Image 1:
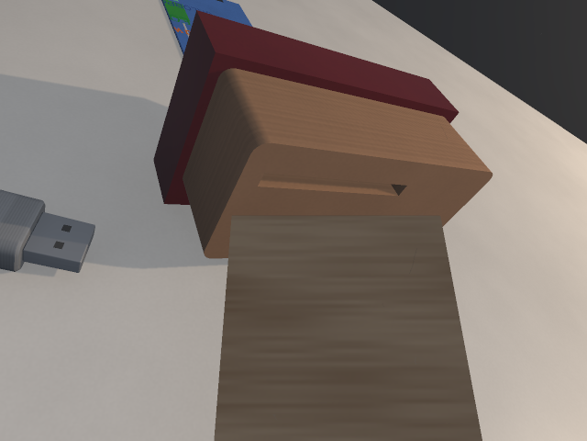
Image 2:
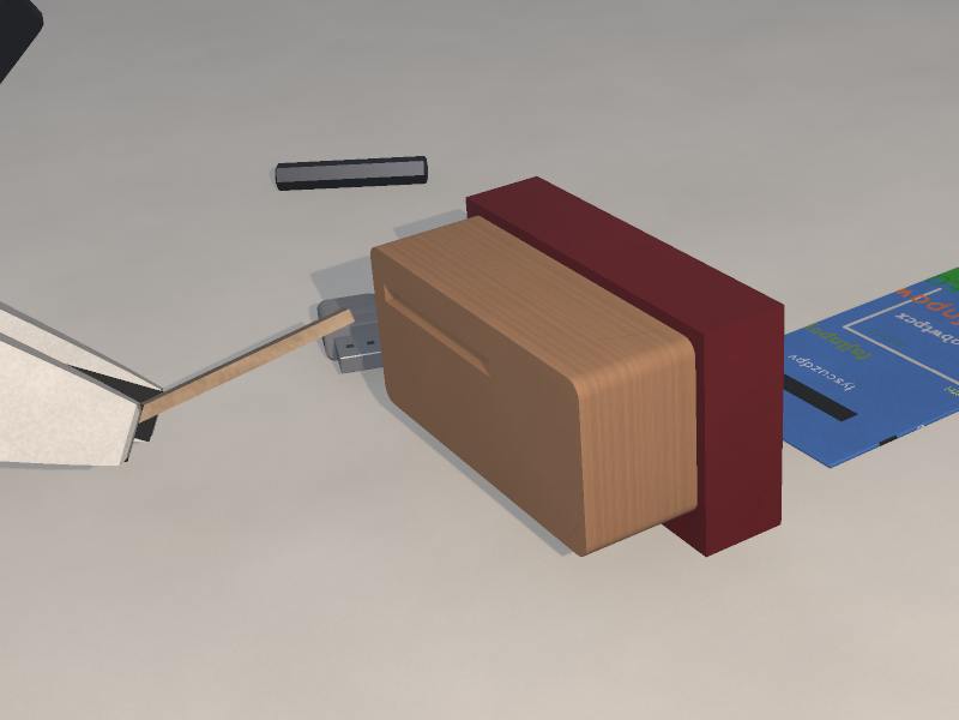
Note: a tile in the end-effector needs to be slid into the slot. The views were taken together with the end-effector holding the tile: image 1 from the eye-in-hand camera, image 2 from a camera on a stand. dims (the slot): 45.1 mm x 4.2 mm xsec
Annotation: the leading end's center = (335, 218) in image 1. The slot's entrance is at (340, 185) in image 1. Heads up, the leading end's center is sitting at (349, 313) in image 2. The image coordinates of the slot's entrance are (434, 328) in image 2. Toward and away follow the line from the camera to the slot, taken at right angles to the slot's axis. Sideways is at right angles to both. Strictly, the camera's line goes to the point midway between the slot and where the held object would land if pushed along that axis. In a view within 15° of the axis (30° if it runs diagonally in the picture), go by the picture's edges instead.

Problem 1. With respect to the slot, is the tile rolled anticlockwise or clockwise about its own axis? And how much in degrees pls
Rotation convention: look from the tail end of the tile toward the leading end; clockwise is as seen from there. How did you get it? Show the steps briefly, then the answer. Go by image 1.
Across its leading end, its midline runs from (232, 218) to (438, 218)
Matched to the slot, that would run from (239, 192) to (414, 239)
So it's rolled about 28° anticlockwise
Final answer: 28° anticlockwise
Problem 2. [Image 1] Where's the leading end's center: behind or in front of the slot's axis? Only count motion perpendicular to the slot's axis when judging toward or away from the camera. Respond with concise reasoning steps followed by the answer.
Image 1: leading end at (335, 218), slot at (340, 185)
Image 2: leading end at (349, 313), slot at (434, 328)
Let g be the gap along the axis, d the offset away from image 1's camera, and s the offset to the right in image 1
s ≈ -4.5 mm
In image 1 it looks 5.5 mm out along the axis: 0.82 g + 0.57 d + 0.01 s = 5.5
In image 2 it looks -8.7 mm across the axis (down is positive): 0.94 d - 0.33 s = -8.7
Solving: g = 14.3 mm, d = -10.8 mm
Final answer: in front
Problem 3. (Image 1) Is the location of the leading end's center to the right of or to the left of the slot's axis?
left
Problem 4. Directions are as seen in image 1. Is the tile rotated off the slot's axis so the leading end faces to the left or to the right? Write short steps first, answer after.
Leading end at (335, 218)
30 mm back along its center line: (343, 365)
If it were straight, that would be at (404, 349)
The difference has a component of 62.3 px to the left
At about 5.65 px/mm, that's 62.3 / 5.65 = 11.0 mm
Its tail end leans asin(11.0 / 30) = 22° that way, so its leading end points to the right
Final answer: right
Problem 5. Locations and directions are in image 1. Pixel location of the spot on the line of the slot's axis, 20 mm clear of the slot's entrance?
(376, 249)
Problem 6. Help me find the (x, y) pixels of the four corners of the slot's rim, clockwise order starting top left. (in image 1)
(264, 173), (407, 185), (398, 195), (257, 186)
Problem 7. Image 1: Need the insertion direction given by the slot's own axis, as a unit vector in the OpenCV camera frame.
[-0.34, -0.76, 0.55]
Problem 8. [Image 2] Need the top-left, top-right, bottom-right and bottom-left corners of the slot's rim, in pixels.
(383, 284), (488, 359), (490, 377), (385, 301)
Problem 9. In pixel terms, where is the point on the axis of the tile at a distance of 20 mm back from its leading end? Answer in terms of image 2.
(264, 353)
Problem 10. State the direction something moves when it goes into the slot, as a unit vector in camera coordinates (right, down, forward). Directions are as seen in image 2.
[0.85, -0.30, 0.43]
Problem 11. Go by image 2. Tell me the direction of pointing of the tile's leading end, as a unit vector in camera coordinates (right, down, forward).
[0.90, -0.43, 0.08]
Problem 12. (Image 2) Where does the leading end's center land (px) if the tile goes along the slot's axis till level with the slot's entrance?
(407, 295)
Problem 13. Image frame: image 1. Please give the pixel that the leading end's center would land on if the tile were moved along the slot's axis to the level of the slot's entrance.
(310, 171)
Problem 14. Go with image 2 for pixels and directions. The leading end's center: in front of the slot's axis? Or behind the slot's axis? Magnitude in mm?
7.9 mm behind
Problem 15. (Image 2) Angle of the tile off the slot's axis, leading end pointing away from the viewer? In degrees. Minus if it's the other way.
-20
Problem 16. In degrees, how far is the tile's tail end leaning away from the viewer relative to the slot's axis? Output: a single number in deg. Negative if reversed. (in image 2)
+20
